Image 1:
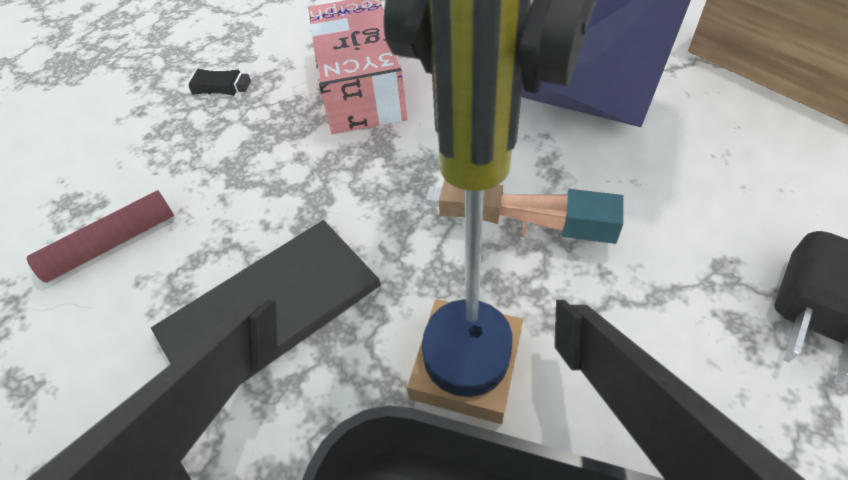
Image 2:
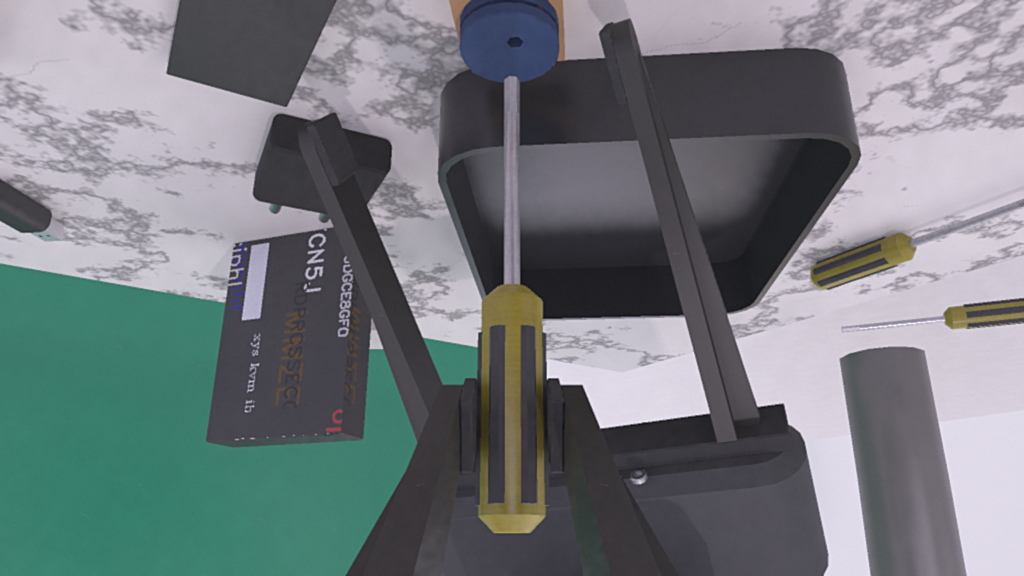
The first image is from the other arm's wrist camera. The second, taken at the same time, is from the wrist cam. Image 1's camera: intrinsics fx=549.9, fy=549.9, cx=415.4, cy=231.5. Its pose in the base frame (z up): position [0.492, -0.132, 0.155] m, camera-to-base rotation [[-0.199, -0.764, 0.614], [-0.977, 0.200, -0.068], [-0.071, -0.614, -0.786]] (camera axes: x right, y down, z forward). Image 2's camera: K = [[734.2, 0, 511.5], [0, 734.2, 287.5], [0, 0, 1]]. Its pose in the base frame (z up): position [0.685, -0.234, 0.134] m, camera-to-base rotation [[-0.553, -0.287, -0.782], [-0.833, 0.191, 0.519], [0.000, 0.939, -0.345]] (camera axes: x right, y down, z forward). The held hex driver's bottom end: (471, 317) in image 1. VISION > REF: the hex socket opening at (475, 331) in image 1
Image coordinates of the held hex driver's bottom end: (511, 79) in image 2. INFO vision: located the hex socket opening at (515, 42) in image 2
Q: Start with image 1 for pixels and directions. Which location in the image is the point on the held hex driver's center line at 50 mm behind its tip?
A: (474, 189)
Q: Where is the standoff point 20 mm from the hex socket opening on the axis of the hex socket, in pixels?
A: (476, 293)
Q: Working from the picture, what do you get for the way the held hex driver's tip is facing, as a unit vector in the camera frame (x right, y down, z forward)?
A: [0.07, 0.61, 0.79]
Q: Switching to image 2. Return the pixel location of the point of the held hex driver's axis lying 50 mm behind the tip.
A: (511, 273)
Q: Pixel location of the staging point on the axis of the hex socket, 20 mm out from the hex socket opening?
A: (515, 112)
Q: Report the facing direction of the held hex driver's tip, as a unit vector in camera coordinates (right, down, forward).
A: [0.00, -0.94, 0.34]
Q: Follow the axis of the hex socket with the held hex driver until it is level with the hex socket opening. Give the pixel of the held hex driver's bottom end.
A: (511, 45)
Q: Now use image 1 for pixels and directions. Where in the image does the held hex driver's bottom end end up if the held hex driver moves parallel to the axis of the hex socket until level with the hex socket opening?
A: (471, 334)
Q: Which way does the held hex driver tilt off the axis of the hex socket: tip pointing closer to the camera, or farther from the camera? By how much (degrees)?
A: 0 degrees
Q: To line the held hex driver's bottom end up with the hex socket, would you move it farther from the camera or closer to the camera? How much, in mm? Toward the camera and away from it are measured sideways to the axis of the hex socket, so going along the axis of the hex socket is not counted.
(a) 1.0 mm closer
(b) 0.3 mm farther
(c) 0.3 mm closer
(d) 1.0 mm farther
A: d
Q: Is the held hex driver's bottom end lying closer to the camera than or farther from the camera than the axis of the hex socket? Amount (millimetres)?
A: closer, 1.0 mm
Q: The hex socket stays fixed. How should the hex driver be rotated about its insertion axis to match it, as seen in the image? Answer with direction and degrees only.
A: counterclockwise 14 degrees
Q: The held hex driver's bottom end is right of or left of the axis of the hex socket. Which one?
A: left
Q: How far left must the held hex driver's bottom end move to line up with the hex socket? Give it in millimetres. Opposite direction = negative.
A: -1.1
